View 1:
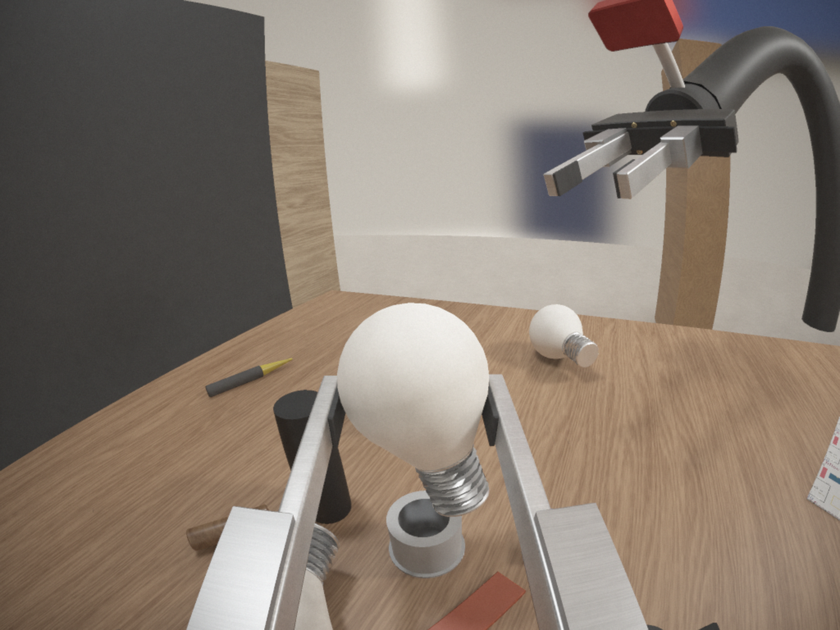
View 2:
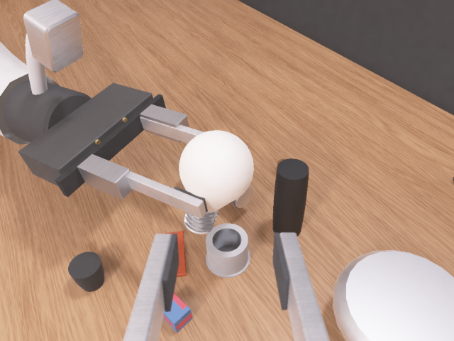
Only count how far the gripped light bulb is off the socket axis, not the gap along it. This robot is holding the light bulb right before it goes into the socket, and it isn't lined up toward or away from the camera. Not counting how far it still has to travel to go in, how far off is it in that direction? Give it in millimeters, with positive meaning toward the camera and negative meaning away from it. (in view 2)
+4.2 mm
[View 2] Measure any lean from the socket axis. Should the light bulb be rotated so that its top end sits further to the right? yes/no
no
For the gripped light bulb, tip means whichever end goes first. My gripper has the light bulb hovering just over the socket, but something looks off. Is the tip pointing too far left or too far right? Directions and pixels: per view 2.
Too far left.
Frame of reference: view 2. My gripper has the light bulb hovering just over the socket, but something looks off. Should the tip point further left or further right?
Further right.
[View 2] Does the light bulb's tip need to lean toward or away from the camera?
It needs to lean away from the camera.
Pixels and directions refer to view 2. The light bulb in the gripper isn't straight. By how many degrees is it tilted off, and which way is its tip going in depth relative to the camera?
6°, tip toward the camera
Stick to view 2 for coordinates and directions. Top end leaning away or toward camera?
away
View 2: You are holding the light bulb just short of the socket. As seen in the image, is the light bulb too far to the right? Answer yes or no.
No
